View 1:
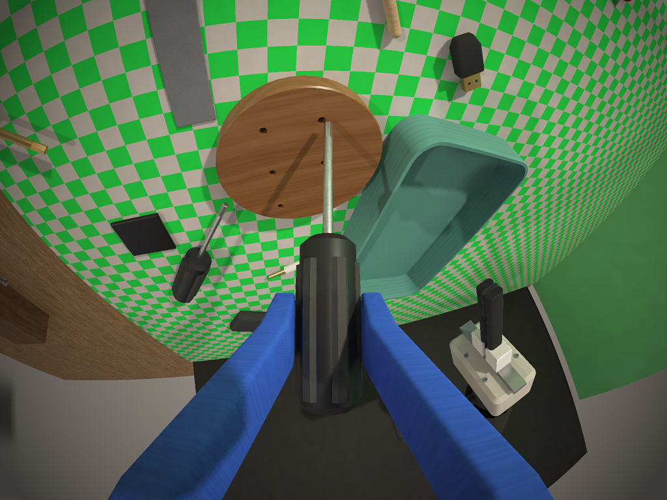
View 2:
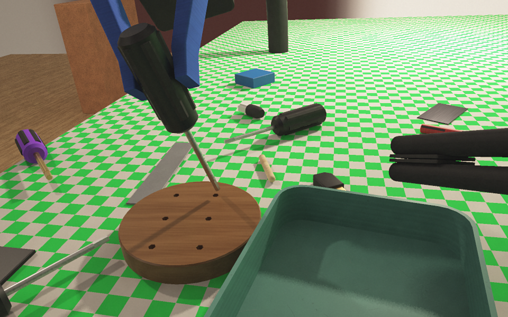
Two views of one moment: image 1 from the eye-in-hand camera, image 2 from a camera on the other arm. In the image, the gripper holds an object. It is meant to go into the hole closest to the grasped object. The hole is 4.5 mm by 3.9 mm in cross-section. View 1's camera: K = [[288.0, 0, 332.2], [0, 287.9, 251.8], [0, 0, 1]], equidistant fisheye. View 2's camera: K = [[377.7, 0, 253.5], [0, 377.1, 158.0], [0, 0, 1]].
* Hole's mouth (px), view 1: [321, 120]
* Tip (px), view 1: [327, 123]
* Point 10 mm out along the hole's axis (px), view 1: [326, 131]
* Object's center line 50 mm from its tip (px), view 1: [327, 216]
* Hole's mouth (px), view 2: [215, 195]
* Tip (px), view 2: [217, 189]
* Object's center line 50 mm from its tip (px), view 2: [190, 137]
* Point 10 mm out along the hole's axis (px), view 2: [214, 183]
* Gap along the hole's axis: 4.5 mm
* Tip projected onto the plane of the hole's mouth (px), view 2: [218, 194]
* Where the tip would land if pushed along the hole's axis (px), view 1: [325, 119]

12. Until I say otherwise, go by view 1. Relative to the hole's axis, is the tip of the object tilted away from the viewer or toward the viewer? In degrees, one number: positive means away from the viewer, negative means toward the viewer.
-10

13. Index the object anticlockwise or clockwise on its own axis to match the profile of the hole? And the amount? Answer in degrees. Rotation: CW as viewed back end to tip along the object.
Unclear from this view: probably between 17° clockwise and 17° anticlockwise. A closer look or another angle would help.

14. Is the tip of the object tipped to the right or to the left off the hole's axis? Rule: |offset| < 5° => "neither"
Right

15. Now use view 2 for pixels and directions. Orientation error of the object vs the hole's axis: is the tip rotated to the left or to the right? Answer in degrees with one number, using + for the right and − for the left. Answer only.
16
